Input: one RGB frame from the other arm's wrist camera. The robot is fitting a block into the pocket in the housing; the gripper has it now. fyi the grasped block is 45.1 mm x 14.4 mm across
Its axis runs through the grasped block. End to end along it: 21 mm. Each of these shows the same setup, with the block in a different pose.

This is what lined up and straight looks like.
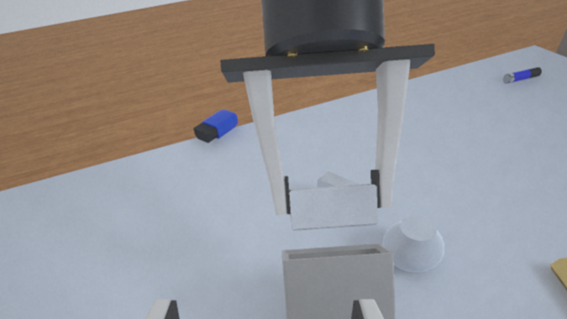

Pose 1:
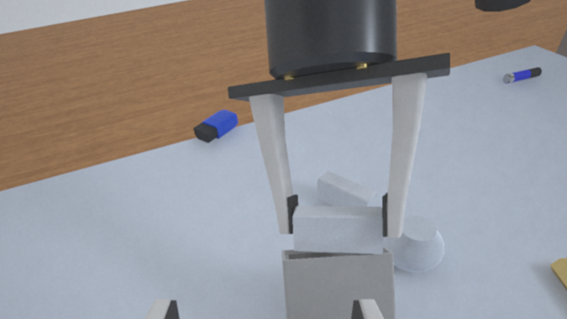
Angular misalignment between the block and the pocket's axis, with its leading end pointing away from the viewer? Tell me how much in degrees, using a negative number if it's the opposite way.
16
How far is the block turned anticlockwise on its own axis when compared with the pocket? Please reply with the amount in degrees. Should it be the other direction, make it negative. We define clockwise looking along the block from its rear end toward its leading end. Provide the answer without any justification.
-10
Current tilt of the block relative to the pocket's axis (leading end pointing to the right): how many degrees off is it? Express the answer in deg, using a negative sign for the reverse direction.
-3
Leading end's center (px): [337, 247]
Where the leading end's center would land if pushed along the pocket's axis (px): [338, 253]
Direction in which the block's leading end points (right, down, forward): [0.05, 0.91, 0.40]

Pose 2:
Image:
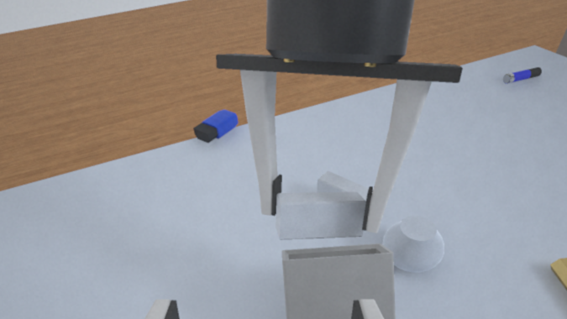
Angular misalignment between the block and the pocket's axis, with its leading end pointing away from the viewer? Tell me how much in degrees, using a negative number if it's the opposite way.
18
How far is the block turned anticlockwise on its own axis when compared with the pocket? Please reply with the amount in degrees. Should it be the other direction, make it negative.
8
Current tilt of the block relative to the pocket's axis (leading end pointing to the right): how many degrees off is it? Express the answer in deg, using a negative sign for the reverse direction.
-8
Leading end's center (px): [318, 232]
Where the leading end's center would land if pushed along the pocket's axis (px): [319, 252]
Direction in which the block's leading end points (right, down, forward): [-0.03, 0.90, 0.43]

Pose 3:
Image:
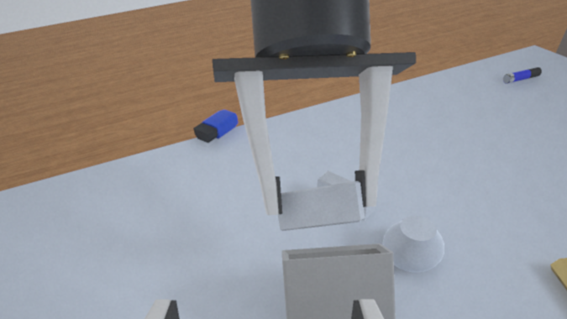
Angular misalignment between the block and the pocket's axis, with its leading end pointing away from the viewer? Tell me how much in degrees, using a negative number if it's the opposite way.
-4
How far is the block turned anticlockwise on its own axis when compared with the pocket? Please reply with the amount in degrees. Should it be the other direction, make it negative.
-21
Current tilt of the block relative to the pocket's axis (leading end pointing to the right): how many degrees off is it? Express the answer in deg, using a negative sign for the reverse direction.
5
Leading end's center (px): [322, 225]
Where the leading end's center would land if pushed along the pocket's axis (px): [323, 250]
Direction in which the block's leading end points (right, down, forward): [0.15, 0.99, 0.05]

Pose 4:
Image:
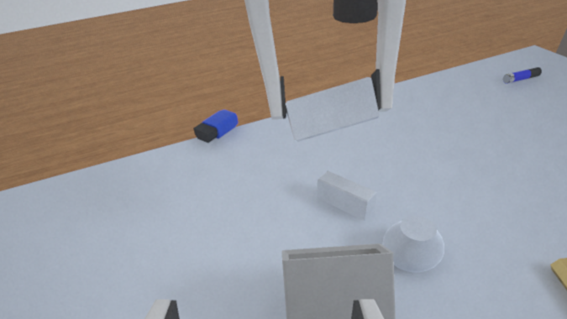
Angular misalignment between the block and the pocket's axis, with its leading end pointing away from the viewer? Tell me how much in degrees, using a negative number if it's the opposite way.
8
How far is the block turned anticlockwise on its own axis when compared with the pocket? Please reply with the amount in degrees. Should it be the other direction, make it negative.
0
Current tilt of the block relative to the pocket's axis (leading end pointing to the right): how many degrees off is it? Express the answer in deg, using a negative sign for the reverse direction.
11
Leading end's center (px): [335, 130]
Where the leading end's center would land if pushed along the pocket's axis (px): [341, 248]
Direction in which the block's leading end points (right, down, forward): [0.28, 0.93, 0.23]

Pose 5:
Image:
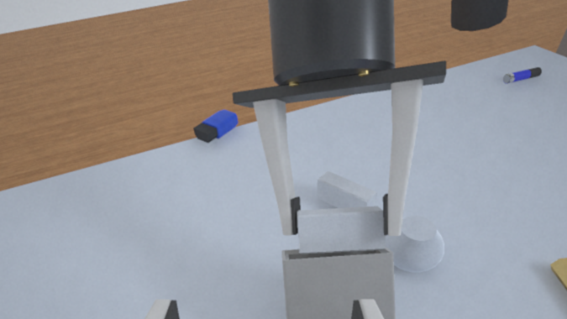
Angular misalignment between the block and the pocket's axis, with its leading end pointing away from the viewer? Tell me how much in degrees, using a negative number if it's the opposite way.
6
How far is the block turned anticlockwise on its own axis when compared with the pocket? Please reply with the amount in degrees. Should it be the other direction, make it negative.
-1
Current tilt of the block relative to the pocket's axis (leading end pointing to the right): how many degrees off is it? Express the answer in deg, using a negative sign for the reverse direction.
-1
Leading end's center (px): [340, 248]
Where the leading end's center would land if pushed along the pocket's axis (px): [340, 251]
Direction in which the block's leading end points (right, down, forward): [0.06, 0.97, 0.23]

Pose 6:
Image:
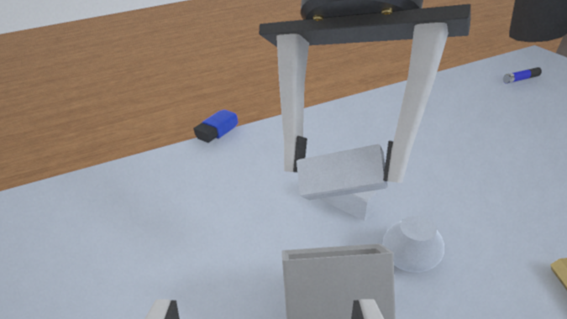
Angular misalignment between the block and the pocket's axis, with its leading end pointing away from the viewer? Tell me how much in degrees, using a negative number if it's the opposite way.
-14
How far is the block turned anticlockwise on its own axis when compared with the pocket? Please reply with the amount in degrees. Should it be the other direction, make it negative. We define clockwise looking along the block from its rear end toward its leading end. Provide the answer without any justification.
-22
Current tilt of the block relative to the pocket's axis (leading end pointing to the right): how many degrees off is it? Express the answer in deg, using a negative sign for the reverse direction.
3
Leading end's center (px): [343, 192]
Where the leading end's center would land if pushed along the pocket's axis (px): [346, 250]
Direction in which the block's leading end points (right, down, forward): [0.08, 0.99, -0.12]

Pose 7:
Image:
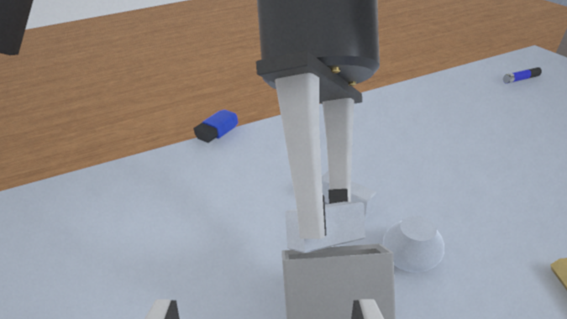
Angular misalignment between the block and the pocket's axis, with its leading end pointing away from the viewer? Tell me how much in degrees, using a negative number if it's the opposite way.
0
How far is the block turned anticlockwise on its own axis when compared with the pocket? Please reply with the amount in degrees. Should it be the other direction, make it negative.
36
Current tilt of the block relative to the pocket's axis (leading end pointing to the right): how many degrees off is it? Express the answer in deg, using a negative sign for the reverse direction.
0
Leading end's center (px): [327, 244]
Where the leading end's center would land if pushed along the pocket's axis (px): [328, 251]
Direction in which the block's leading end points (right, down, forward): [0.07, 0.99, 0.13]
